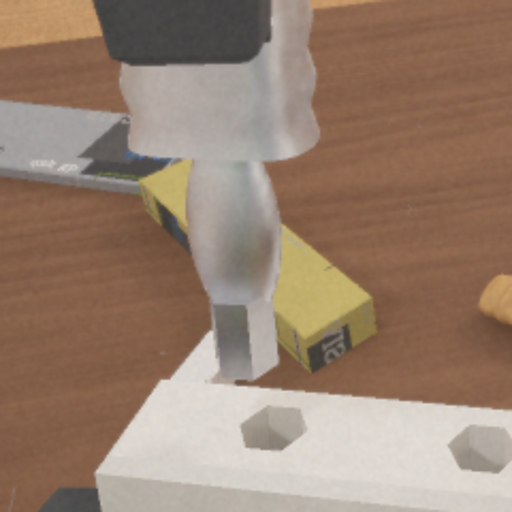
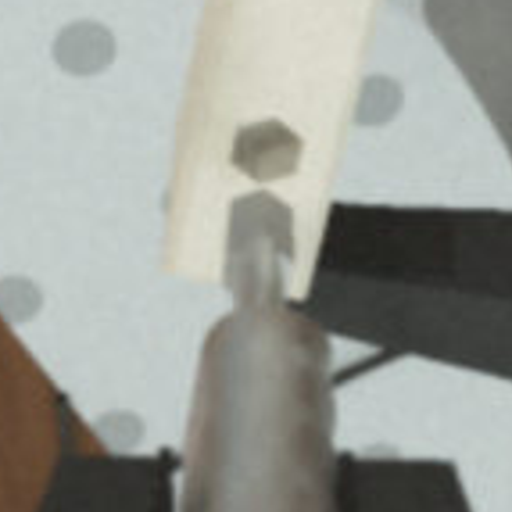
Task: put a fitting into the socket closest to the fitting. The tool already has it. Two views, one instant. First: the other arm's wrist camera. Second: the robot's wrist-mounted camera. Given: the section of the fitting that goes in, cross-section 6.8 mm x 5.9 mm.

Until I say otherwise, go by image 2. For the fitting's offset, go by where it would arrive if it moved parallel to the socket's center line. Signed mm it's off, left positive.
0.8 mm
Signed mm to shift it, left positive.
-0.8 mm
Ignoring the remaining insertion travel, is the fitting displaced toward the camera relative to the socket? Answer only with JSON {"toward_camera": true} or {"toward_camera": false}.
{"toward_camera": false}
